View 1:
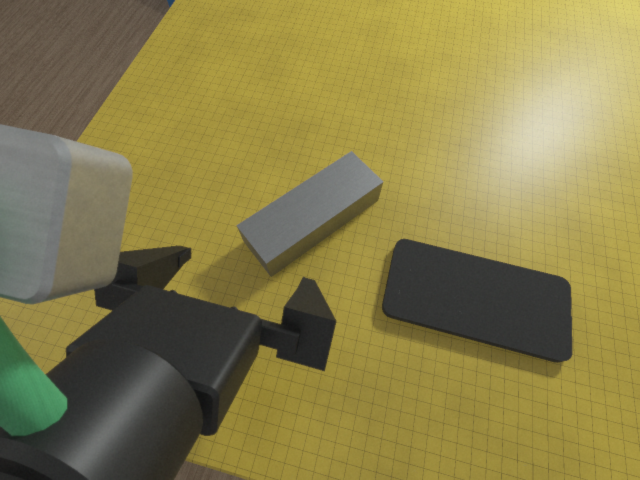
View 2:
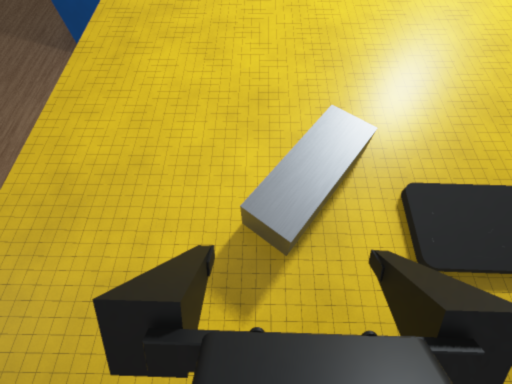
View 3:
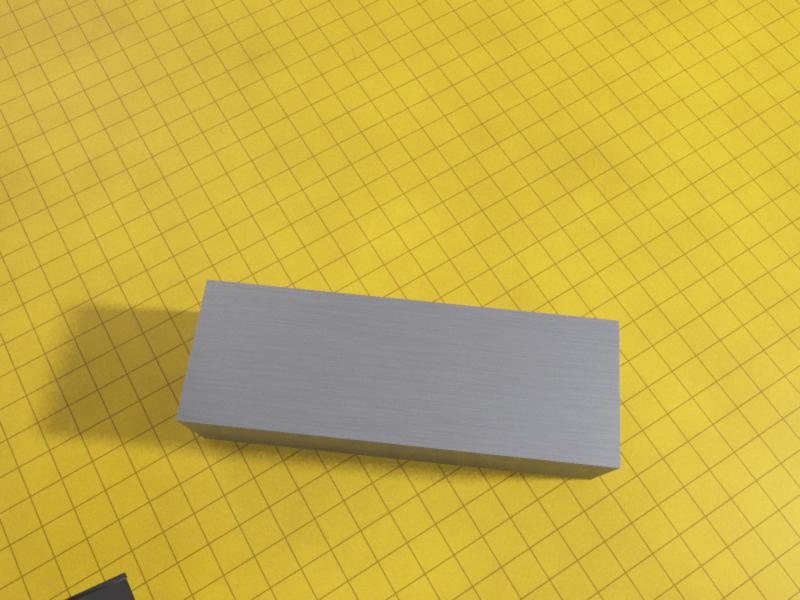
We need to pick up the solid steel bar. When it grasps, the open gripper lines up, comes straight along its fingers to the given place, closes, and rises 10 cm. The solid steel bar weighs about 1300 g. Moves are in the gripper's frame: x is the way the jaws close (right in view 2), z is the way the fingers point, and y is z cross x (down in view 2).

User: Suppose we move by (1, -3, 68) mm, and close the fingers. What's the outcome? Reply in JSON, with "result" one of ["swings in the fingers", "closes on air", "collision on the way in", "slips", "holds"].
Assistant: {"result": "slips"}

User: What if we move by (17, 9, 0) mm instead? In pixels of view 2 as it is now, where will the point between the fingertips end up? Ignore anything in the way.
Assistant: (323, 269)

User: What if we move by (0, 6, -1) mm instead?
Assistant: (291, 265)
